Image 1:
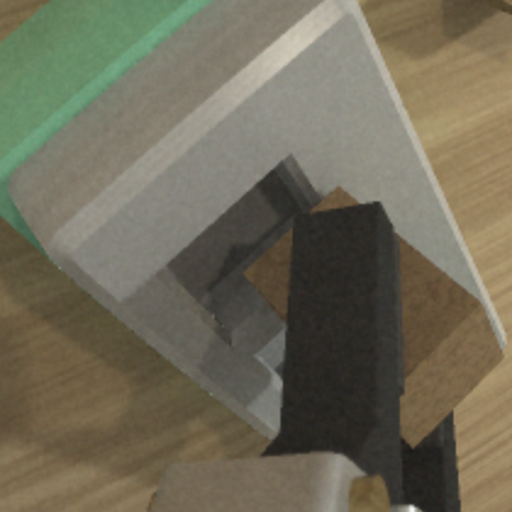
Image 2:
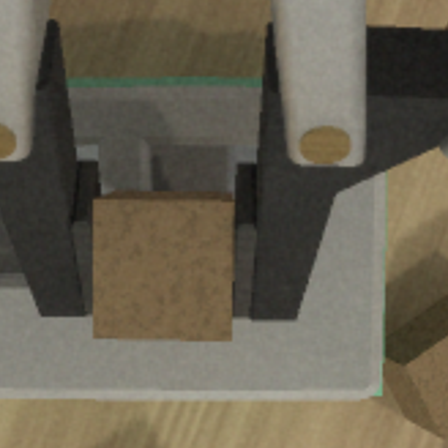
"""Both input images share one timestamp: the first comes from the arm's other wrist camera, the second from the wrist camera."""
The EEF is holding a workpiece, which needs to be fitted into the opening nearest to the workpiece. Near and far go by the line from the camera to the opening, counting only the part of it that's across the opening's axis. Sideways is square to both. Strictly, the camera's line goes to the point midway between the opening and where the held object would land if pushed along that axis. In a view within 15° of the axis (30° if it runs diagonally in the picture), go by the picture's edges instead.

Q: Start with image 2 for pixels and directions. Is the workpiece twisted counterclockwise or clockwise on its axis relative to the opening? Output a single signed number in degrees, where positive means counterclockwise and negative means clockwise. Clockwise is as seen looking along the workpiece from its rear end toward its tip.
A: -1
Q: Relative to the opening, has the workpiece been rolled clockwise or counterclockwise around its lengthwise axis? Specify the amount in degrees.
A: clockwise, 1°
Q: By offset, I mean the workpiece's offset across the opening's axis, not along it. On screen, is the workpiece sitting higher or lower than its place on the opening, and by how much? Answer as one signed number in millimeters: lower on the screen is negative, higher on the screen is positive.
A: -4.5 mm
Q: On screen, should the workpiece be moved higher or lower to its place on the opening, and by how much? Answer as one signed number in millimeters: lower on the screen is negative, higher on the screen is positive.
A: +4.5 mm
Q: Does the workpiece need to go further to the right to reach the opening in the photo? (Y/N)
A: Y
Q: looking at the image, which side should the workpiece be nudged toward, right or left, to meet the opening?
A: right
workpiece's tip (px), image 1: (312, 260)
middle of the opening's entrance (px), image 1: (259, 257)
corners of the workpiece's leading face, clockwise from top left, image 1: (242, 273), (338, 185), (374, 247), (288, 327)
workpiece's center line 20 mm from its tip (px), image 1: (428, 365)
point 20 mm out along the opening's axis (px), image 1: (371, 369)
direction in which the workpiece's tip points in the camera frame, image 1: [-0.67, -0.47, 0.58]
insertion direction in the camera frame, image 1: [-0.66, -0.47, 0.59]
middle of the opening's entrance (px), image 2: (216, 212)
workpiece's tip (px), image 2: (173, 249)
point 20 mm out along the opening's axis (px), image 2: (217, 222)
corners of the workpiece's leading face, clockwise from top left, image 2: (115, 190), (232, 192), (230, 308), (115, 305)
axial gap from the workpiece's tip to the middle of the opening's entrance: 1.4 mm
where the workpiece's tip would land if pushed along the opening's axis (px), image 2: (173, 248)
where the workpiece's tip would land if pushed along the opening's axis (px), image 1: (305, 253)
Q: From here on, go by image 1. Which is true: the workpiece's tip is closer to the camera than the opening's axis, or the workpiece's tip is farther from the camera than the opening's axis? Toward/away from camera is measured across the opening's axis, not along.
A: farther
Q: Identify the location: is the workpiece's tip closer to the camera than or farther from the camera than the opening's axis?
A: farther
